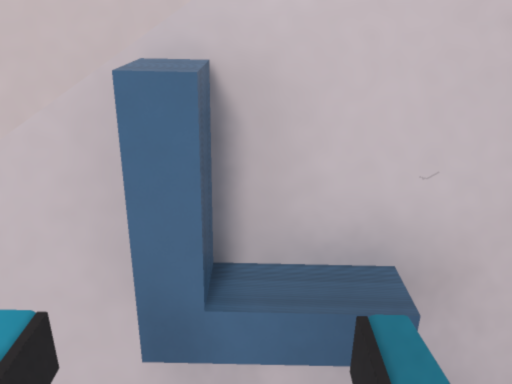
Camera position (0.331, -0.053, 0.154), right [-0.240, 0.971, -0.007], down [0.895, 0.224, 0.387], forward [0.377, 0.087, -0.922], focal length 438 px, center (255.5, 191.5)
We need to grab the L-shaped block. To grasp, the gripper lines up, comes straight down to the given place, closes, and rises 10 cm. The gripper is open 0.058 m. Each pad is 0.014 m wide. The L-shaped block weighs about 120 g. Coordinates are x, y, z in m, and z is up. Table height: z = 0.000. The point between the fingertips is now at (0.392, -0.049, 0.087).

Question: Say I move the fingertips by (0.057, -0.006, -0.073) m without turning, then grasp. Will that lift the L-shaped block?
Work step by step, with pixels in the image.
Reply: Open fingertips: (110, 319) and (256, 321)
Their height above the table: 0.014 m
Way in: a finger hits the L-shaped block at (260, 363).
Answer: No

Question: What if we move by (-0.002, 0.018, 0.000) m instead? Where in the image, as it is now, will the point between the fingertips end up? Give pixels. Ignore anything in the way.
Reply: (292, 352)

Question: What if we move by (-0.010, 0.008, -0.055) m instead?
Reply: (257, 193)
